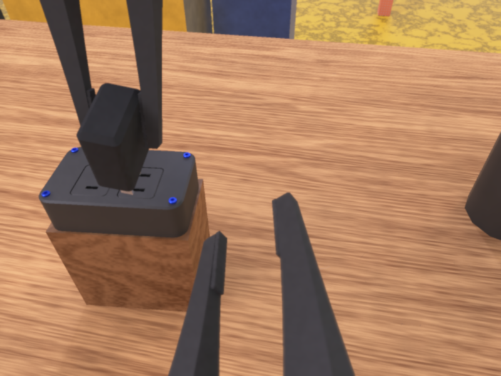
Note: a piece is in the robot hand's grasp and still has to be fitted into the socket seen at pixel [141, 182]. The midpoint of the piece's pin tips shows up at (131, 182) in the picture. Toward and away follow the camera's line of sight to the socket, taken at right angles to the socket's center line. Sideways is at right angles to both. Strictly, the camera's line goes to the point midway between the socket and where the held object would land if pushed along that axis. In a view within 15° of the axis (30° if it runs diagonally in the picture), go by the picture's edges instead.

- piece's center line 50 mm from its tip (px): (113, 123)
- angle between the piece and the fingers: 31.4 deg
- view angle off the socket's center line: 49.7 deg
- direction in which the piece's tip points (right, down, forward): [-0.11, 0.49, 0.86]
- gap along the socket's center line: 11 mm
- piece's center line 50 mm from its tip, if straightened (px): (107, 101)
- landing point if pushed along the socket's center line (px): (135, 197)
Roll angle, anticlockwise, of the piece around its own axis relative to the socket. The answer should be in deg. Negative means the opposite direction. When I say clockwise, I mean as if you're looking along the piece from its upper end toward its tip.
-4.0
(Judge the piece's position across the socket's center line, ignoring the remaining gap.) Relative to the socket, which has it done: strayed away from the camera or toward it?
toward
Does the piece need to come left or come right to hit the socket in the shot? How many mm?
Right, 5 mm
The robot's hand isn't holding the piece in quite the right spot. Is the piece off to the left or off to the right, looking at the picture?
It's off to the left.
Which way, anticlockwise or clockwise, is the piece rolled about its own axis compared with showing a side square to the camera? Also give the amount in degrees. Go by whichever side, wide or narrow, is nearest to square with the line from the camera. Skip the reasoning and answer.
clockwise, 31.6 deg
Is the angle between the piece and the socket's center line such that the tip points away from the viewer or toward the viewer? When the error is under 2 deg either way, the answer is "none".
away
